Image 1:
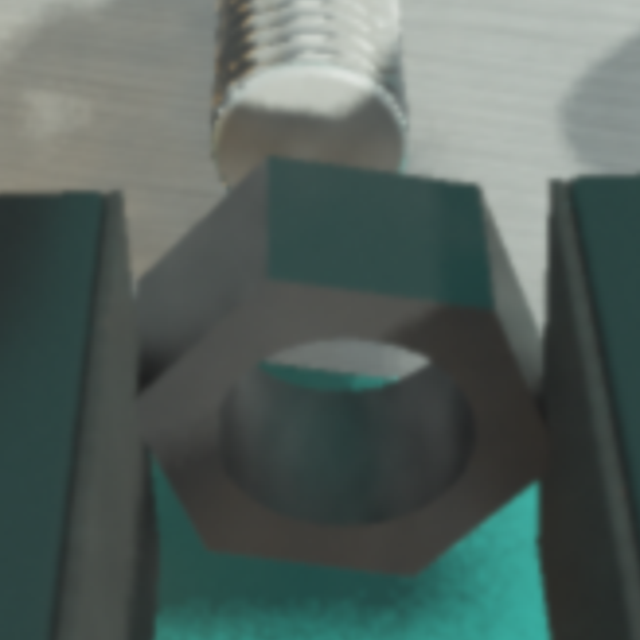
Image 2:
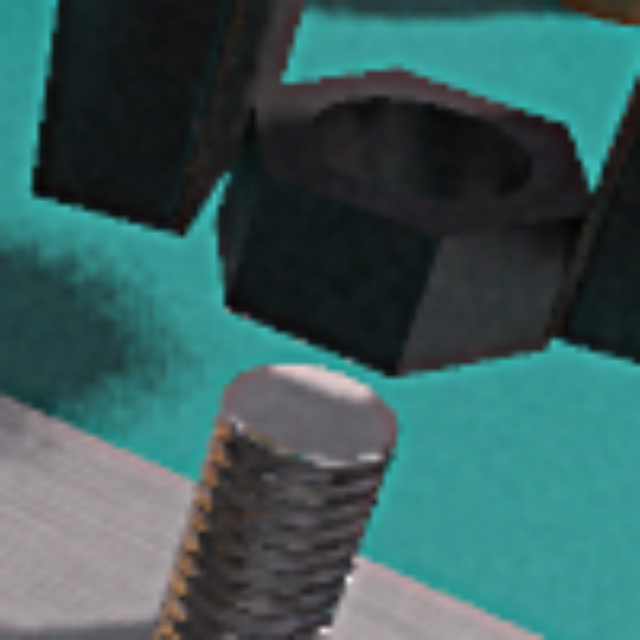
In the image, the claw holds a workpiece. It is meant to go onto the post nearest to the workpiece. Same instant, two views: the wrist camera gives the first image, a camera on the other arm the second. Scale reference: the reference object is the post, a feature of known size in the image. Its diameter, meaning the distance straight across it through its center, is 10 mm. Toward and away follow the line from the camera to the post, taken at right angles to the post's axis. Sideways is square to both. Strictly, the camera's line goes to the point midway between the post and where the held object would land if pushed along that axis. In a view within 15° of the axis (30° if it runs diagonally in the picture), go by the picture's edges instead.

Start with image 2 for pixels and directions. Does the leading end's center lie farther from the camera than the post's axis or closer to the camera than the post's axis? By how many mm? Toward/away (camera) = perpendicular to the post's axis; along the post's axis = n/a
closer, 1.9 mm
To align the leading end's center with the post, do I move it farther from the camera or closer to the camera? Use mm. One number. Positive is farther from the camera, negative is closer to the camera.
1.9
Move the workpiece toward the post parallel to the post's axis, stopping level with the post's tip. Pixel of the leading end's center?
[326, 429]
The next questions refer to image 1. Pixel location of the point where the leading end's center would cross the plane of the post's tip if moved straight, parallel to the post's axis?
[335, 180]
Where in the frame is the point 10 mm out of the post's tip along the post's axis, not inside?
[312, 282]
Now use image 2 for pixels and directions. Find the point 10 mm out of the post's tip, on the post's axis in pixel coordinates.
[361, 255]
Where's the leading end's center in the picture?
[372, 287]
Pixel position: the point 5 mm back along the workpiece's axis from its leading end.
[399, 206]
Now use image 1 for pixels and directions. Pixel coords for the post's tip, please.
[310, 151]
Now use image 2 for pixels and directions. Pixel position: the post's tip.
[312, 407]
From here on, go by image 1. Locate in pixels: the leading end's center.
[339, 302]
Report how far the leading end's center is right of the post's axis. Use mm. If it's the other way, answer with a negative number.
1.2
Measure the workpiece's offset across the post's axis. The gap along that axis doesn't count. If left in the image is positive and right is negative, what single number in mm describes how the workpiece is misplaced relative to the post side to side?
-1.2 mm
